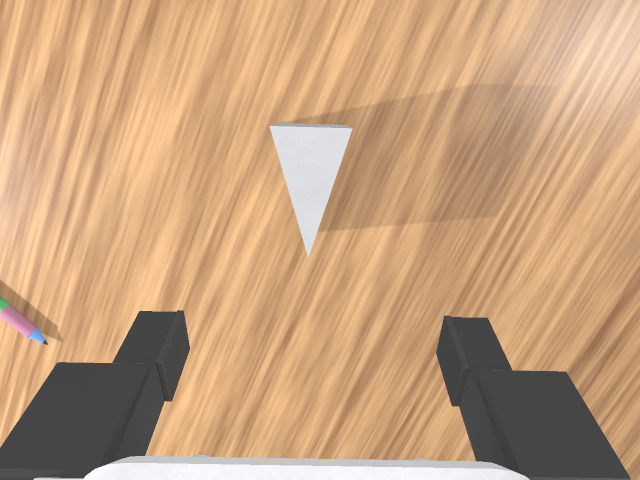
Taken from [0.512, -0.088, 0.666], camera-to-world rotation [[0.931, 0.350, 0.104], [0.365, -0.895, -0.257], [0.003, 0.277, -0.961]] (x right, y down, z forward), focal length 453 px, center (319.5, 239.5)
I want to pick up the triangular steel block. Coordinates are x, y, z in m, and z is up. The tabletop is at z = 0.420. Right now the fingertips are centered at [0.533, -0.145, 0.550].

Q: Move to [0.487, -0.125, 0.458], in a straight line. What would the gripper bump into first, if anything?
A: The triangular steel block

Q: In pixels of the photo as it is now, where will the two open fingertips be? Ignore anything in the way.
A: [159, 165] and [315, 169]
